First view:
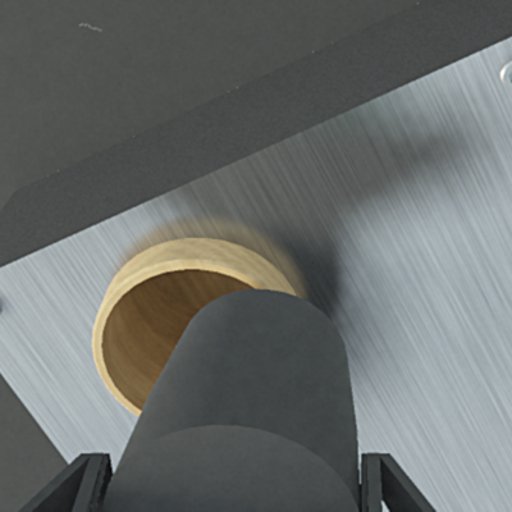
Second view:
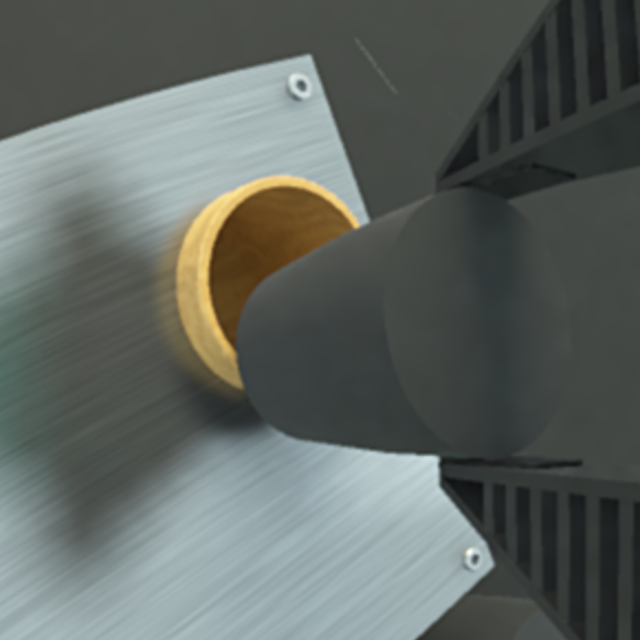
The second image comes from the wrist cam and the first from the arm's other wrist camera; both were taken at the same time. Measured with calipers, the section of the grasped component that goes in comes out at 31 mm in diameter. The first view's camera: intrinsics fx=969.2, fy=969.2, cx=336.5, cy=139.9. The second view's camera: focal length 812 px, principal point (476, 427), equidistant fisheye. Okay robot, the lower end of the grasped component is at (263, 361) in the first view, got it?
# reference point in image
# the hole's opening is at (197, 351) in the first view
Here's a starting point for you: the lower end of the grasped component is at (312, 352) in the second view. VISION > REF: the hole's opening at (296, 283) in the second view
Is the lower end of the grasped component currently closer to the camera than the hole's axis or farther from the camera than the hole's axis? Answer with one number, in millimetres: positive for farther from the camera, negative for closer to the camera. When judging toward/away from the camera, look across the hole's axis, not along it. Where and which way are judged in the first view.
-2.6

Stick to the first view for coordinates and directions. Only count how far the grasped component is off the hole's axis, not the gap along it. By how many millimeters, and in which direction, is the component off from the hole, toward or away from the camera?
2.6 mm toward the camera

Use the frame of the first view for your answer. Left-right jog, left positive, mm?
10.8 mm

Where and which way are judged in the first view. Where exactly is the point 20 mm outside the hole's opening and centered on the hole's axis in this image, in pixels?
(178, 433)

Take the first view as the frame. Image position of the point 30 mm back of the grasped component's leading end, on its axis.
(237, 497)

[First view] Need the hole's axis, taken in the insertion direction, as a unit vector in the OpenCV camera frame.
[0.00, -0.39, 0.92]

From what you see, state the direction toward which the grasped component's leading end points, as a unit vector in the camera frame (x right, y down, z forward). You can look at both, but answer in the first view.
[0.04, -0.38, 0.92]

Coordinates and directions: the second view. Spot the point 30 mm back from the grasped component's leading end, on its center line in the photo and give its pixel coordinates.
(454, 327)

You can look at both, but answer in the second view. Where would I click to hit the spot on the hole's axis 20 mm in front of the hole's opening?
(379, 264)

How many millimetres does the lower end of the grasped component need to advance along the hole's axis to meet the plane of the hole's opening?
3.5 mm

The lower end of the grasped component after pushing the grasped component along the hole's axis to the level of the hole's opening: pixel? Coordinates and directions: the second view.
(299, 354)

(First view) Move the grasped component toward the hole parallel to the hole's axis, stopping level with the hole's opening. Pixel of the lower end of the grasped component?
(265, 348)
